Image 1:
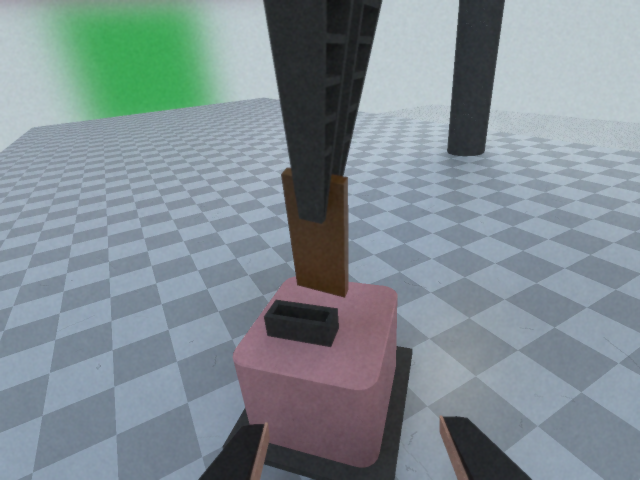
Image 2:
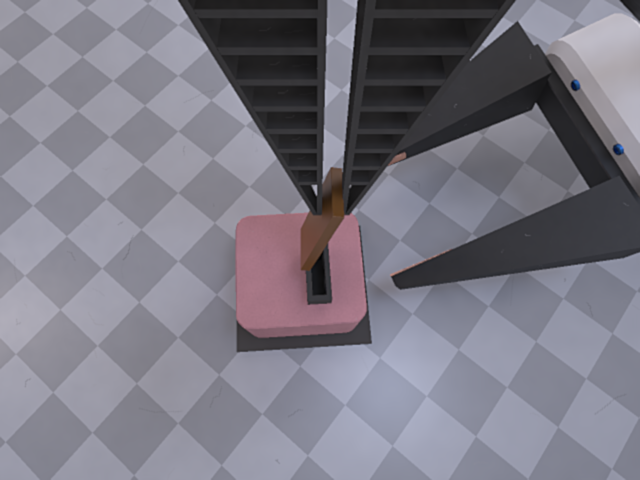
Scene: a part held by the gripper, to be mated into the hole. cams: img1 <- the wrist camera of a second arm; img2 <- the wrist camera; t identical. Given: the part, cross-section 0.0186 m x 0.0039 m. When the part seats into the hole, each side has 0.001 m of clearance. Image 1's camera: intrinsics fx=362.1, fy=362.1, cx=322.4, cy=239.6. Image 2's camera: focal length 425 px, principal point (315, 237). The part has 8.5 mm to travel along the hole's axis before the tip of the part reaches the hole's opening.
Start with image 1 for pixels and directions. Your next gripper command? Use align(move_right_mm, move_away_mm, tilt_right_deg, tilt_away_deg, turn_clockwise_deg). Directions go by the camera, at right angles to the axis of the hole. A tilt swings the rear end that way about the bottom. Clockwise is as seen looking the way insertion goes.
align(-8.9, -1.9, 0, 15, -4)
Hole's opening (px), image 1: (300, 312)
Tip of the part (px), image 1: (322, 287)
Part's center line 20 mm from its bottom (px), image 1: (319, 248)
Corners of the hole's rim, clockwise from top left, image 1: (278, 303), (329, 311), (324, 321), (272, 313)
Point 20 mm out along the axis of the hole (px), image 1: (294, 266)
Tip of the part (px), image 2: (304, 249)
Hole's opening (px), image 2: (318, 271)
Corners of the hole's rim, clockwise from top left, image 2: (309, 248), (323, 248), (326, 294), (312, 295)
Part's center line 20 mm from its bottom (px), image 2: (316, 229)
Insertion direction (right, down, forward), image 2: [-0.01, 0.31, 0.95]
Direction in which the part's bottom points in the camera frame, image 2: [-0.24, 0.41, 0.88]
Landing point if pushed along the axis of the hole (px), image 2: (305, 255)
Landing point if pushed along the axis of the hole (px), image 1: (324, 306)
